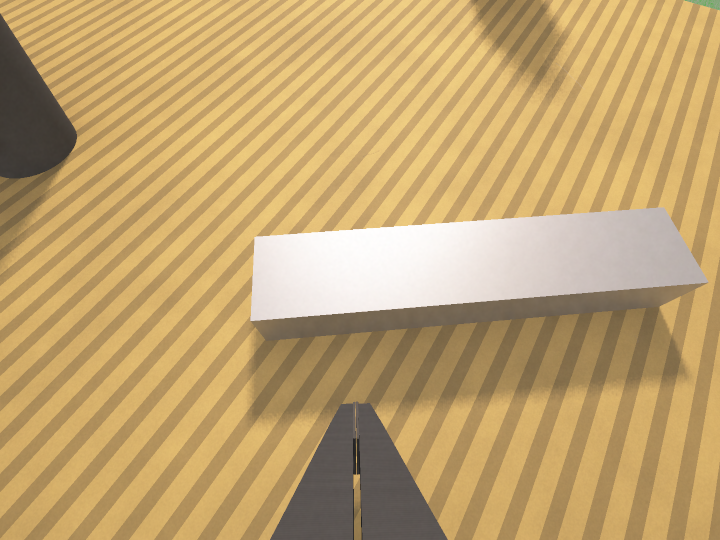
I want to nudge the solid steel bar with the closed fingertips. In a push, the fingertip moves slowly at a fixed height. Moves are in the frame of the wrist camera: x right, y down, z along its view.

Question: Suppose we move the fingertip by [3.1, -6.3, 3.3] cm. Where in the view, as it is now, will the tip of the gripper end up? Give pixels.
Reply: [426, 248]

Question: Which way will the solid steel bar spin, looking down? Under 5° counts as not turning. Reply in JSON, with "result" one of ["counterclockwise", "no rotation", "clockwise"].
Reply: {"result": "clockwise"}

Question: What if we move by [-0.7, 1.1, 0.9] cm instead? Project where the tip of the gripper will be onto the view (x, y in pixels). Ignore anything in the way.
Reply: [338, 436]

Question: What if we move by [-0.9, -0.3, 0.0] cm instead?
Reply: [332, 410]

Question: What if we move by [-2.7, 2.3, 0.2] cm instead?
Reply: [281, 479]

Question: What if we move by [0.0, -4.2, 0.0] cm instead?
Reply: [354, 300]

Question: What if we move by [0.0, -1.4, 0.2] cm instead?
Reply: [355, 376]
